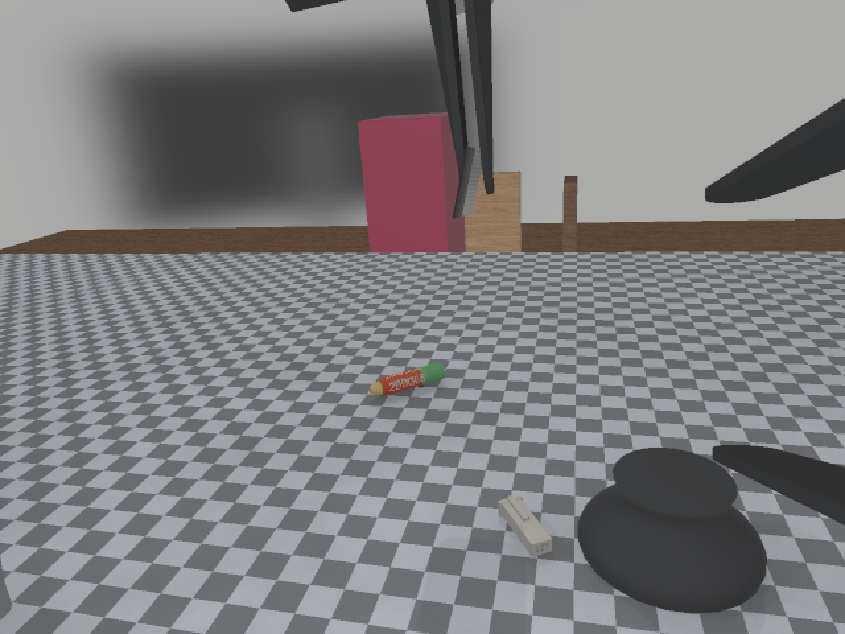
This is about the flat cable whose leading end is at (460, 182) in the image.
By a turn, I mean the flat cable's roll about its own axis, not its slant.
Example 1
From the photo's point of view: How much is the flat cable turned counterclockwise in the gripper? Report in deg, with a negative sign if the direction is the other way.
-20

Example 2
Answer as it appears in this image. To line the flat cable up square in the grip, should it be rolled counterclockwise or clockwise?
Counterclockwise

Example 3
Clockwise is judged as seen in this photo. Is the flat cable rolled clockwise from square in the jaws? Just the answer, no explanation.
Yes
